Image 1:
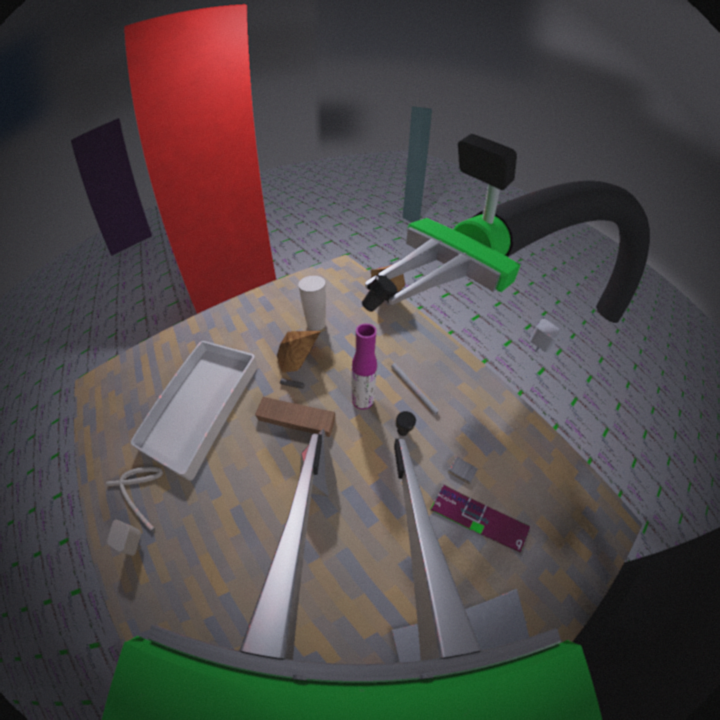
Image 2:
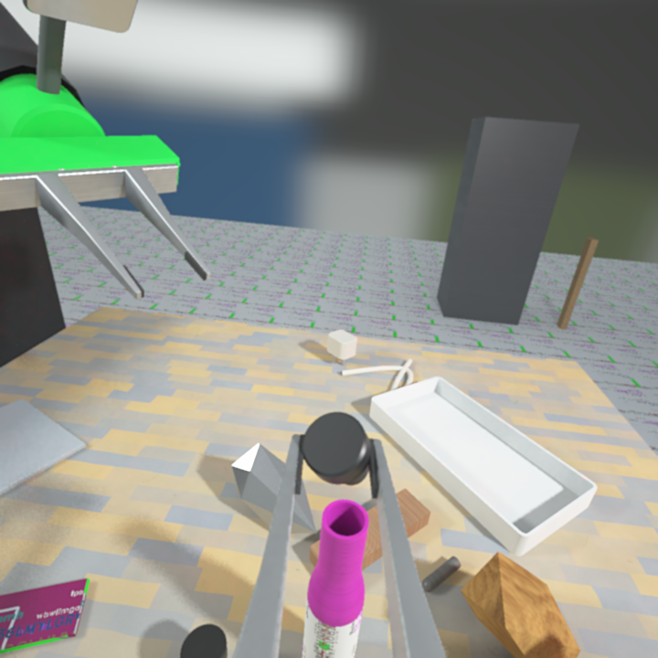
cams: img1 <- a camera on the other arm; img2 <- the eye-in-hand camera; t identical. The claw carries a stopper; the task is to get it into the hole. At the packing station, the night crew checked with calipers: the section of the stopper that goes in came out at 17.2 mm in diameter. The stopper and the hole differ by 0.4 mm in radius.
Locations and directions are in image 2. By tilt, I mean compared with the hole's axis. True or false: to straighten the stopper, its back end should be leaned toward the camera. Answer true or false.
false
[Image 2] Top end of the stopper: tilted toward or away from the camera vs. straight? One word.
toward
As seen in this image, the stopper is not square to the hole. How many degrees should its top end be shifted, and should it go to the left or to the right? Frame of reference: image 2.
14.7 degrees, to the right
